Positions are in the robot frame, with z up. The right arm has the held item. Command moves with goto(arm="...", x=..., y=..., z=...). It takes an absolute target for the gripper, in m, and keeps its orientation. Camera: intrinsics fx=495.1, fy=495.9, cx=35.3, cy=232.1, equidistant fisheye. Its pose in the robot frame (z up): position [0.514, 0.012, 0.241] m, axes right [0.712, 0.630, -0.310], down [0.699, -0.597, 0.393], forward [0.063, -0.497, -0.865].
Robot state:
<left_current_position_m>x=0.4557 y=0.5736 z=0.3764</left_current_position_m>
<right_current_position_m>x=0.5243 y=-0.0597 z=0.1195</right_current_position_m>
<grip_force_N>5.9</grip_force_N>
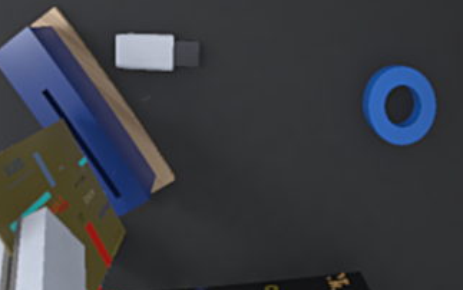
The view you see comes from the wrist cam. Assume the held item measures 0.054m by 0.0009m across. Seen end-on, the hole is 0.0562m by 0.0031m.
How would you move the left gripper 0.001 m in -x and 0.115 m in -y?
goto(arm="left", x=0.4547, y=0.4586, z=0.3764)
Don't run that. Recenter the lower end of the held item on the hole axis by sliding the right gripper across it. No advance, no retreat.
goto(arm="right", x=0.5116, y=-0.0565, z=0.1195)
